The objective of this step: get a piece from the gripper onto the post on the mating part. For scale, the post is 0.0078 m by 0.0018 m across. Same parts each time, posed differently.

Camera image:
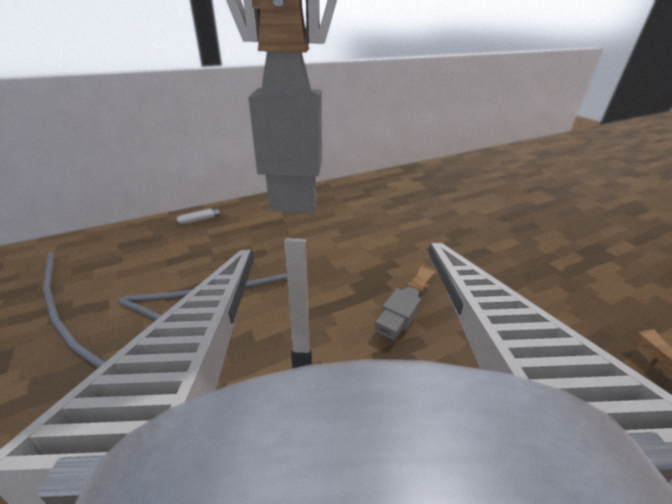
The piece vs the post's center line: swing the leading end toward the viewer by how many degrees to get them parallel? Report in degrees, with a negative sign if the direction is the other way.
0.0
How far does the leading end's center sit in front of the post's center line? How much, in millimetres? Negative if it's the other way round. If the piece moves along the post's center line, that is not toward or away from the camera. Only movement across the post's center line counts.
0.0
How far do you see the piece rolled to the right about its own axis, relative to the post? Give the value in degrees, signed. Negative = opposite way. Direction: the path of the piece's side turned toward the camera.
0.0
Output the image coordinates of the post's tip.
(295, 239)

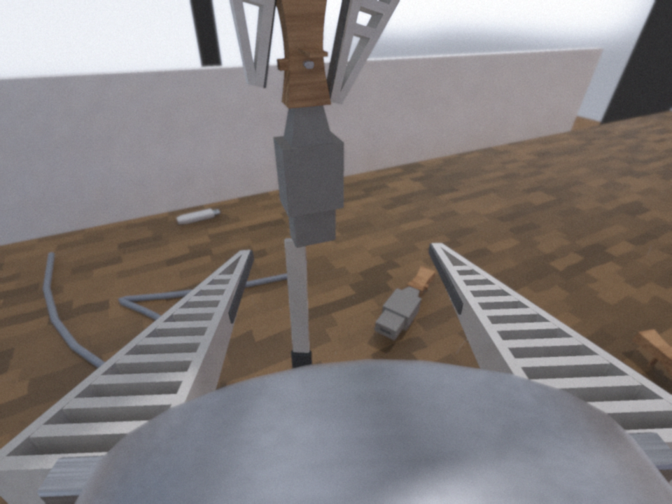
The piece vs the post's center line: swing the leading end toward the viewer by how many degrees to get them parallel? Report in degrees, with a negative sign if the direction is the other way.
-0.3
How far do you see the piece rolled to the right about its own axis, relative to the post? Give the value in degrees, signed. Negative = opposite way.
22.2
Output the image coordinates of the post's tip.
(295, 239)

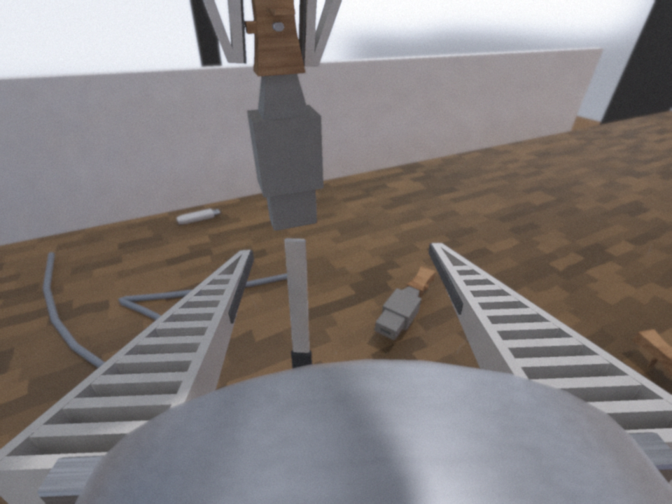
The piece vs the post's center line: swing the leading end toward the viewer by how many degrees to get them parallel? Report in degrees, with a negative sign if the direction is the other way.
0.8
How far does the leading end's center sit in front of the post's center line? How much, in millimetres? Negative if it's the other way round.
1.9
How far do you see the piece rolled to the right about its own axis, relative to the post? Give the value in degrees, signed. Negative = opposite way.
20.8
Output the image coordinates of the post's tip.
(295, 239)

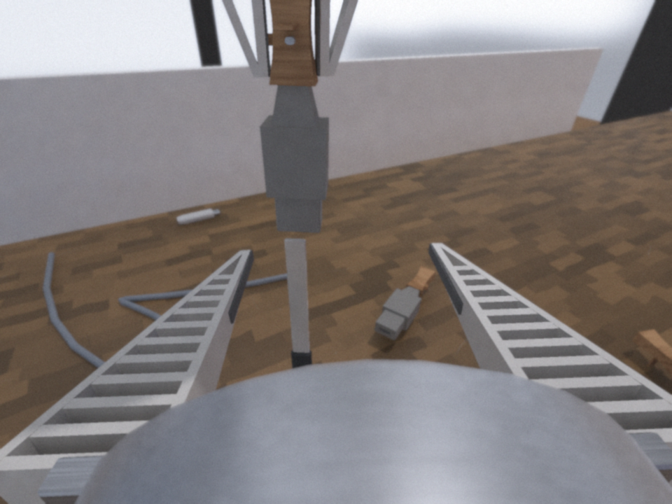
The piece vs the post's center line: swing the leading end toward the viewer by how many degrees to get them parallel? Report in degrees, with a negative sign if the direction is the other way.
-0.4
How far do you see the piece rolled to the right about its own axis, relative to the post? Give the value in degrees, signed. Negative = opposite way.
-0.7
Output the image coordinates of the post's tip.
(295, 239)

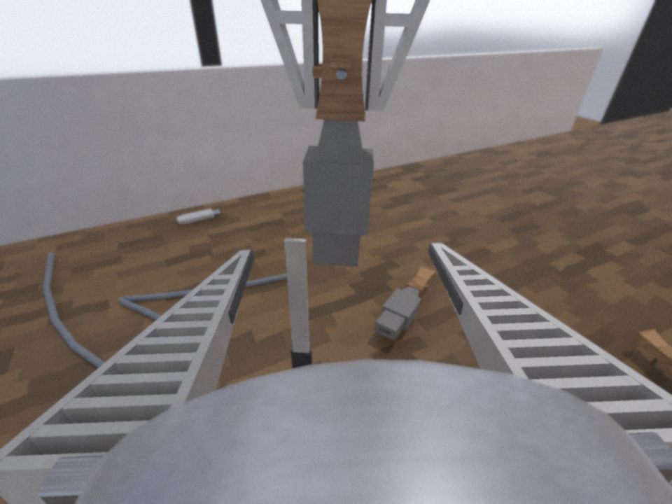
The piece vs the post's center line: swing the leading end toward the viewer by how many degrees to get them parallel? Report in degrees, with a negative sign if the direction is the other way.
0.4
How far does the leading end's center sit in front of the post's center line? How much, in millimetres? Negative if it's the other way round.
12.2
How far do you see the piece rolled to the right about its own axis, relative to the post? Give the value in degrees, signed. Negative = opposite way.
-1.4
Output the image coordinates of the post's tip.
(295, 239)

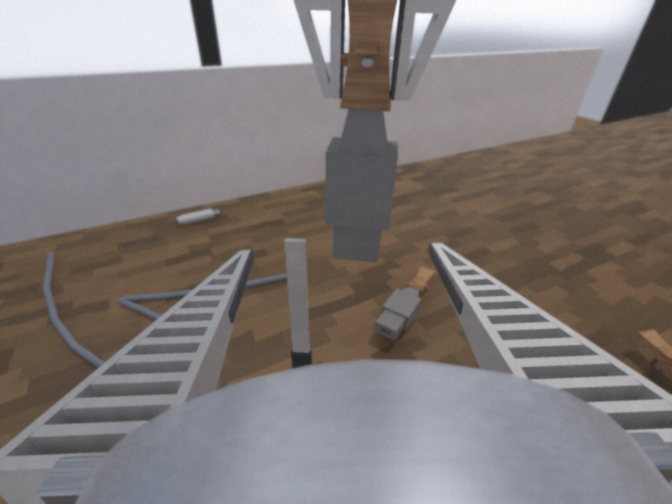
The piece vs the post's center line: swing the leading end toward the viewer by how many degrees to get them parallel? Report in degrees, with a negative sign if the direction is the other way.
0.0
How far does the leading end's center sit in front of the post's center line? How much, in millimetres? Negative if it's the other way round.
12.4
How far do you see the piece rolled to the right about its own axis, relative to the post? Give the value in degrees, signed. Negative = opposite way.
-6.3
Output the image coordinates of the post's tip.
(295, 239)
